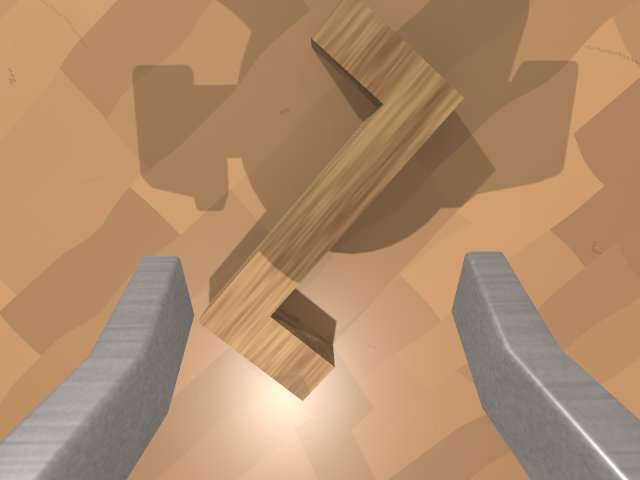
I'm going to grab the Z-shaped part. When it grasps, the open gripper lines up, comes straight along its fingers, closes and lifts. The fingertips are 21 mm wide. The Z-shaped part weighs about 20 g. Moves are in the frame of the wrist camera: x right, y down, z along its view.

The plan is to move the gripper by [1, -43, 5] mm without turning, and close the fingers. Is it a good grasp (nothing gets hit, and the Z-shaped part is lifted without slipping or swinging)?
No.
